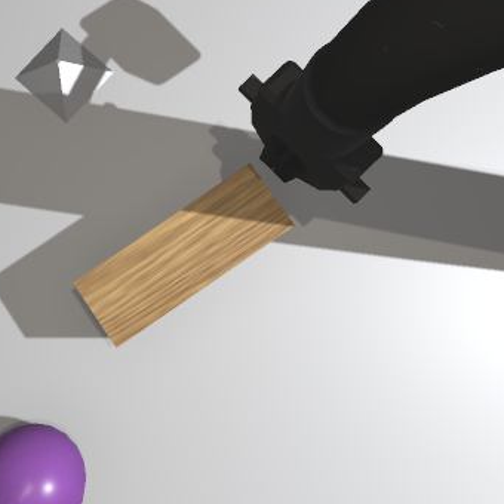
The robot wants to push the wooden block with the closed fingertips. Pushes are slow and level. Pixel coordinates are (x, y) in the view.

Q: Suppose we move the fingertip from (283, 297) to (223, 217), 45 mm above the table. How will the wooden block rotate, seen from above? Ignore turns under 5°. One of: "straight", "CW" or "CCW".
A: CCW
